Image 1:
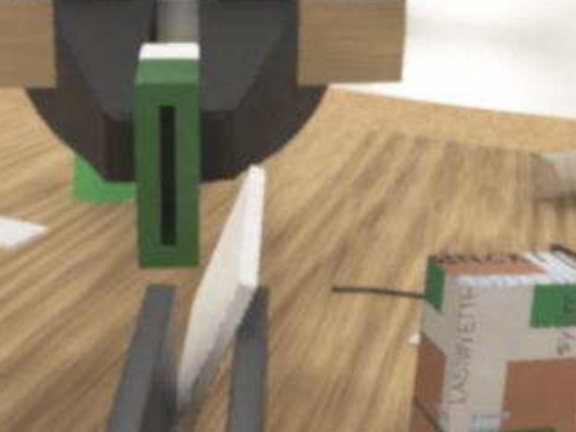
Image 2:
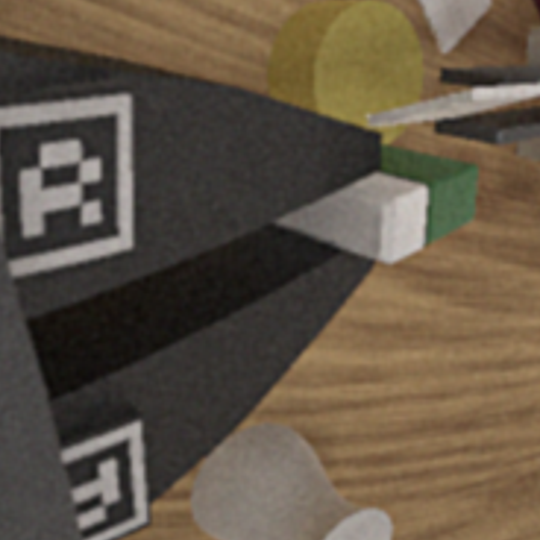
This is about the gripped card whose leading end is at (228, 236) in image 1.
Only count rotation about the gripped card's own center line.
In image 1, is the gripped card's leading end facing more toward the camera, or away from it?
Away
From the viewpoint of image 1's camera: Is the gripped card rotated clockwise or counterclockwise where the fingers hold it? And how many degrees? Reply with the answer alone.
Clockwise, 21°
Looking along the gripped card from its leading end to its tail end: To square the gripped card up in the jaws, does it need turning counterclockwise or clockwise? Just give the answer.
Clockwise
